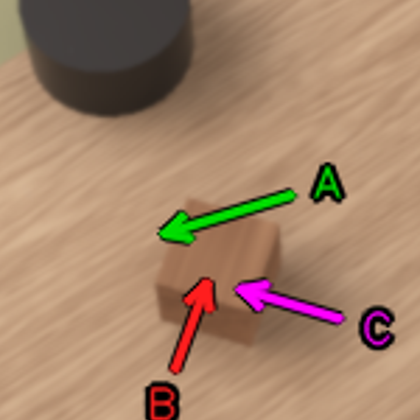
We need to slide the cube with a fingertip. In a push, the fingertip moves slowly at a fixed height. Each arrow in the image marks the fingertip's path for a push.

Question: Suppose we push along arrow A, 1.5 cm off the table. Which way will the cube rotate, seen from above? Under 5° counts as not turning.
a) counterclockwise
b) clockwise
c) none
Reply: a
